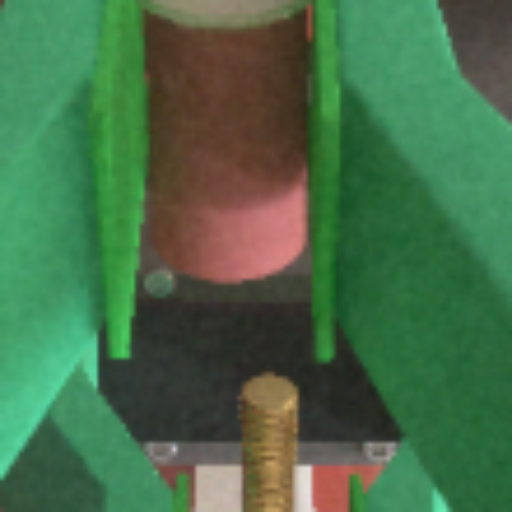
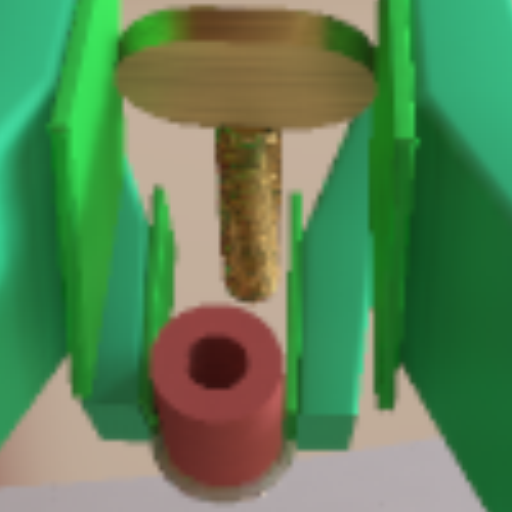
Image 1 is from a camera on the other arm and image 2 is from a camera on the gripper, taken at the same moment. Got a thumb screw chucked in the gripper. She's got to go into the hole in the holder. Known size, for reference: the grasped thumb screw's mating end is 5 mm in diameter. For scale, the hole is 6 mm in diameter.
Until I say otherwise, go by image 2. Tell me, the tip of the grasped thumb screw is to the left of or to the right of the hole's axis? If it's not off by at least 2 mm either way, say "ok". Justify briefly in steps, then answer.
Leading end at (251, 280), hole at (216, 362)
Gap along the axis ≈ 16.2 mm
Pushed straight in, it lands at (252, 341)
Its miss has a component of 37.2 px to the right
Scale that way ≈ 10.54 px/mm
Offset = 37.2 / 10.54 = 3.5 mm
Final answer: Right
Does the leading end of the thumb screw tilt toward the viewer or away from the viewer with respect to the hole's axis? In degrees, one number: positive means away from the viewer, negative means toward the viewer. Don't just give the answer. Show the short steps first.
If it were straight, the thumb screw would be seen about 22° from end-on
It's seen about 22° from end-on
Its tail end leans 22 - 22 = 0°
Final answer: 0
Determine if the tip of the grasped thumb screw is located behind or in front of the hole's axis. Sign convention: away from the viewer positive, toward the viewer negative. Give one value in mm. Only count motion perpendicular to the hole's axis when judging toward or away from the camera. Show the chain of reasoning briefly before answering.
Image 2: leading end at (251, 280), hole at (216, 362)
Image 1: leading end at (268, 391), hole at (228, 235)
Let g be the gap along the axis, d the offset away from image 2's camera, and s the offset to the right in image 2
s ≈ 3.5 mm
In image 2 it looks 7.4 mm out along the axis: 0.34 g + 0.94 d - 0.03 s = 7.4
In image 1 it looks 14.4 mm out along the axis: 0.8 g + 0.6 d + 0.07 s = 14.4
Solving: g = 16.1 mm, d = 2.2 mm
Final answer: +2.2
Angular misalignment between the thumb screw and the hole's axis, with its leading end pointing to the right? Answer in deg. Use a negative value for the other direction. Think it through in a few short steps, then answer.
Leading end at (251, 280)
30 mm back along its center line: (247, 130)
If it were straight, that would be at (247, 130)
The difference has a component of 0.0 px to the right
At about 13.61 px/mm, that's 0.0 / 13.61 = 0.0 mm
Its tail end leans asin(0.0 / 30) = 0° that way
Final answer: 0
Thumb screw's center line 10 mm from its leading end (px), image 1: (269, 466)
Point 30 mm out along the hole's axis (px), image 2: (207, 242)
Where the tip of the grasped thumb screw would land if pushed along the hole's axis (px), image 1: (268, 252)
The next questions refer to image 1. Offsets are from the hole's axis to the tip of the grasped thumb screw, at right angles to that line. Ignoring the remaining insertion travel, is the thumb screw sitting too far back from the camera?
No.
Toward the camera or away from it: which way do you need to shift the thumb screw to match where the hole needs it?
Away
